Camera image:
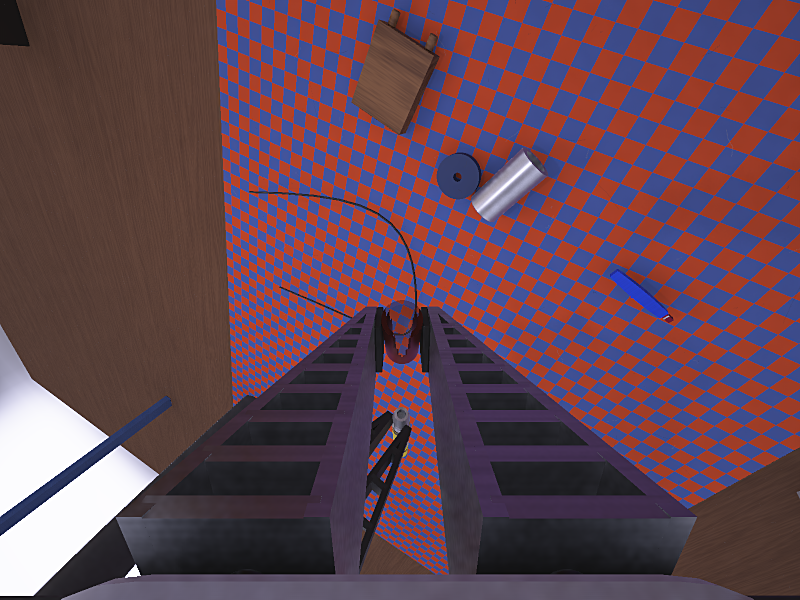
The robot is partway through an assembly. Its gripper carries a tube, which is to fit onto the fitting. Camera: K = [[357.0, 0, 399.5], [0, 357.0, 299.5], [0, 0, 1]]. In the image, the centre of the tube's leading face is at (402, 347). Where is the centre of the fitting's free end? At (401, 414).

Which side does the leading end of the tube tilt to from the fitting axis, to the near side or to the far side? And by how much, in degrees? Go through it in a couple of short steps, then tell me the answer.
If it were straight, the tube would be seen about 24° from end-on
It's seen about 16° from end-on
Its rear end leans 24 - 16 = 8° to the near side, so its leading end points to the far side
So: Far side, 8°

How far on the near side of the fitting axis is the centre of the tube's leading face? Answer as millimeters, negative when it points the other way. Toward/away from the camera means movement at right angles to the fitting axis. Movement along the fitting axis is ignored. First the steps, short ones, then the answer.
Leading end at (402, 347), fitting at (401, 414)
Gap along the axis ≈ 63.3 mm
Pushed straight on, it lands at (401, 394)
Its miss has a component of 19.5 px to the far side
Scale that way ≈ 1.84 px/mm
Offset = 19.5 / 1.84 = 10.6 mm
So: -10.6
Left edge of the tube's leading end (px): (385, 347)
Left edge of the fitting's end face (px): (394, 414)
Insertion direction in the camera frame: [0.00, 0.52, 0.85]
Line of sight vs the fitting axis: 14°
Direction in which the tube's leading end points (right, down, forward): [0.00, 0.40, 0.92]
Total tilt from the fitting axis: 8°
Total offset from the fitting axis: 10.6 mm
